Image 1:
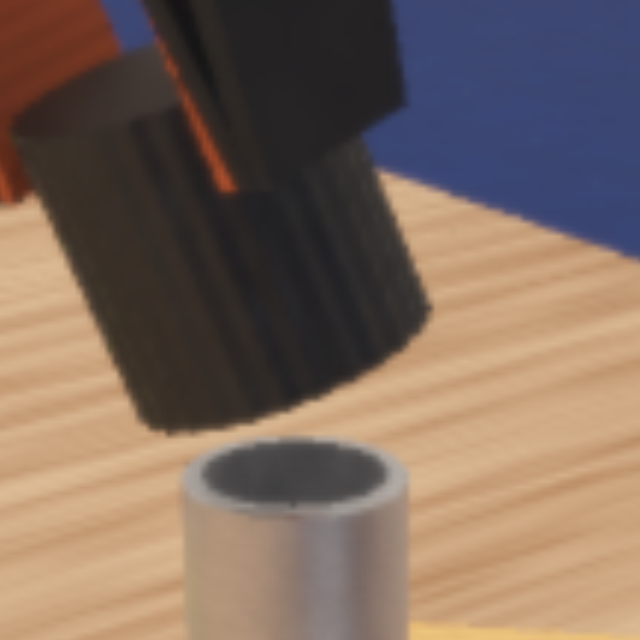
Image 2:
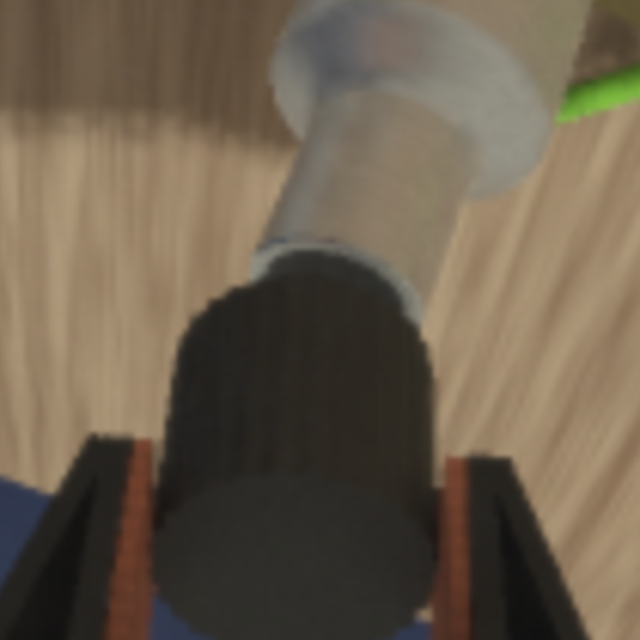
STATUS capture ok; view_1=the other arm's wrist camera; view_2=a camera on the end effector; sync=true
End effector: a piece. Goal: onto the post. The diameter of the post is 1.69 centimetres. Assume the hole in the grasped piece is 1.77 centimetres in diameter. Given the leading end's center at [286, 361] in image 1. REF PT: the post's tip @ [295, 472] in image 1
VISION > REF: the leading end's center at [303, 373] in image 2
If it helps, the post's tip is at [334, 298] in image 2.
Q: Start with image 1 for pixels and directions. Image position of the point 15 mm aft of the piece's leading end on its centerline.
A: [206, 175]
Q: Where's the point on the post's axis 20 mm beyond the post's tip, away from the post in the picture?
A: [291, 216]
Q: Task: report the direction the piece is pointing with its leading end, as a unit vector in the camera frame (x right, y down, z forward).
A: [0.28, 0.86, 0.43]
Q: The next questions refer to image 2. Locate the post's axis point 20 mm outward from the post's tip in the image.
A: [264, 481]
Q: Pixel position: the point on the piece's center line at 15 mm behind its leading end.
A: [296, 498]
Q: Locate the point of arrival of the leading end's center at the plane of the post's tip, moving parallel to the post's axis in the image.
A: [334, 293]
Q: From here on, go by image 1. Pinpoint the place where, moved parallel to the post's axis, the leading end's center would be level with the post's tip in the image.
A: [288, 475]
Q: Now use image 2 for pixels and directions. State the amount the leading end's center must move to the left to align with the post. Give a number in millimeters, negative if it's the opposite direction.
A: 0
